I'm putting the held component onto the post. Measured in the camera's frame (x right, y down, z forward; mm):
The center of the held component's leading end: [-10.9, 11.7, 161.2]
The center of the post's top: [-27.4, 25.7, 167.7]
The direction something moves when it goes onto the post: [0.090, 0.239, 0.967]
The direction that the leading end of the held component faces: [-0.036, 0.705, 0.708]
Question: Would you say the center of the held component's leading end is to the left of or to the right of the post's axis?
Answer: Right

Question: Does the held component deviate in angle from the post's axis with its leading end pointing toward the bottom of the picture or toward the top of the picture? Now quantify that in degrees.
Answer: Down, 31 degrees

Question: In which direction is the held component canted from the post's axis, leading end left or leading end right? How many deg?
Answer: Left, 7 degrees

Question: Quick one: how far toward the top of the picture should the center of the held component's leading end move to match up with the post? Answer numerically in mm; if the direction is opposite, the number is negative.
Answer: -12.0
